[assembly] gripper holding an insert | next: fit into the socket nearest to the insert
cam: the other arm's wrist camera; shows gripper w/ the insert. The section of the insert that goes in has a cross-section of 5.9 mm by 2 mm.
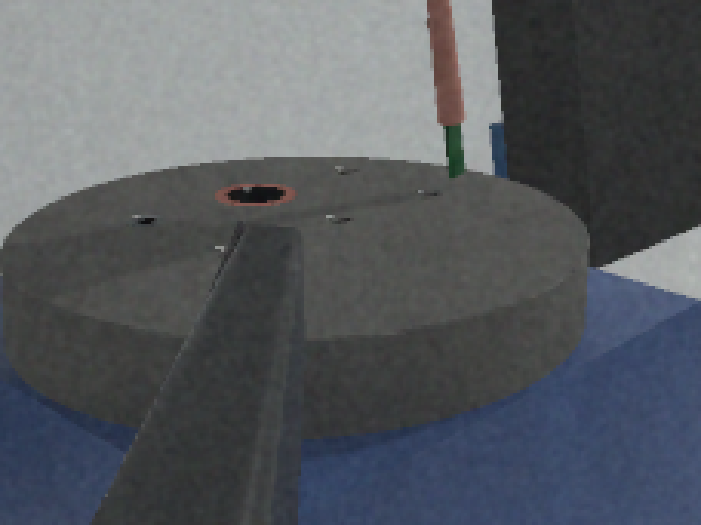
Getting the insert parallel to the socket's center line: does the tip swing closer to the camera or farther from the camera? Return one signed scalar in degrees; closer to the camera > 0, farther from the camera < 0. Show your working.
If it were straight, the insert would be seen about 75° from end-on
It's seen about 66° from end-on
Its back end leans 75 - 66 = 9° closer to the camera, so its tip points farther from the camera
Final answer: 9
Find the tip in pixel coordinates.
(457, 175)
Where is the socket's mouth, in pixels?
(432, 195)
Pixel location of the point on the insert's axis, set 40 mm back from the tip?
(442, 32)
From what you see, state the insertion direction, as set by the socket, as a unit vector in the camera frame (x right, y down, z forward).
[-0.04, 0.98, 0.19]
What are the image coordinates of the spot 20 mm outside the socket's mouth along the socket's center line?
(433, 120)
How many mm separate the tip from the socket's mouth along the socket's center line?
3.5 mm
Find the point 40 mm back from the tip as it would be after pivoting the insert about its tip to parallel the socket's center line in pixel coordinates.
(461, 27)
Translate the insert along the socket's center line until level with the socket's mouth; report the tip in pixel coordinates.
(457, 187)
